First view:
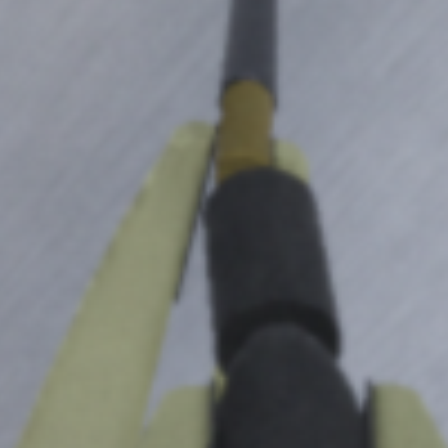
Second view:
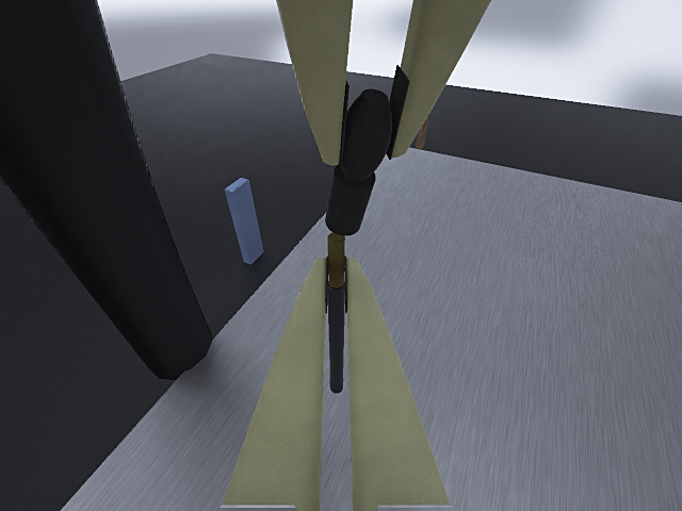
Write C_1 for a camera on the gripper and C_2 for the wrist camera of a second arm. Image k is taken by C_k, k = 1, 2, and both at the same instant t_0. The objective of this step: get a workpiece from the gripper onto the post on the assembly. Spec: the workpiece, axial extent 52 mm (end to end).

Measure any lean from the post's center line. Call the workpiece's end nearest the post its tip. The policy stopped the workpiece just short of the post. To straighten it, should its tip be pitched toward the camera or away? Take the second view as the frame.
Its tip should be pitched toward the camera.
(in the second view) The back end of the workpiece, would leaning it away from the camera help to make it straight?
Yes
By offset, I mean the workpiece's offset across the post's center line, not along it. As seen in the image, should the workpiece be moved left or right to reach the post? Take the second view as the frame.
Left
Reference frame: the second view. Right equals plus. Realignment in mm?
-3 mm
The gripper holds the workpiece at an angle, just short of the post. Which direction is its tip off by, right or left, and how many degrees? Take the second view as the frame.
Left, 9 degrees
